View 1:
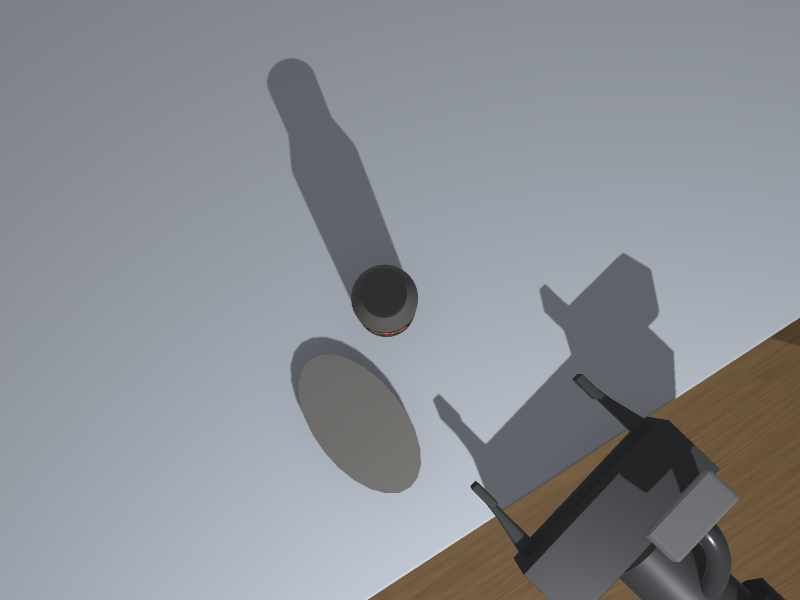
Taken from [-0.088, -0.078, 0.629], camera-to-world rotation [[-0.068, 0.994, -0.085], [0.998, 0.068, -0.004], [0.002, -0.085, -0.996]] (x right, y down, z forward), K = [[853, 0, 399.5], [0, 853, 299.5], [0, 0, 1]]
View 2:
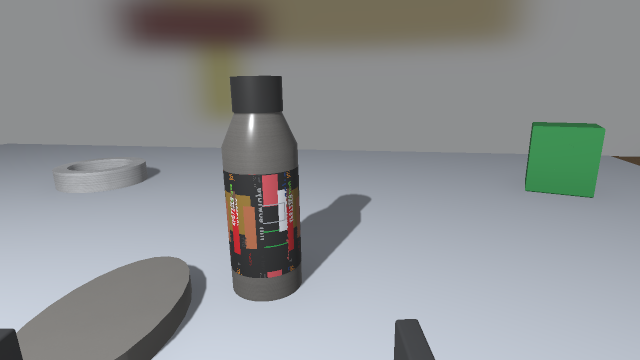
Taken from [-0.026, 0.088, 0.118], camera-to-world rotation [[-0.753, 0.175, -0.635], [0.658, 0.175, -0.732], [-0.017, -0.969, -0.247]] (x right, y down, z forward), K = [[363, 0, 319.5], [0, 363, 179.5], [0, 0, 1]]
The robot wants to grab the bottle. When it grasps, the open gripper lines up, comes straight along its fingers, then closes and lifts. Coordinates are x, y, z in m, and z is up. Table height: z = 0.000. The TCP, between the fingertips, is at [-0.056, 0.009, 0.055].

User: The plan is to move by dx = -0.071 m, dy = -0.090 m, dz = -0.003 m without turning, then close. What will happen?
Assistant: It slips out as the fingers close.

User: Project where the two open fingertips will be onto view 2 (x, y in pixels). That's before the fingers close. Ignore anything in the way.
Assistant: [175, 212] and [343, 209]
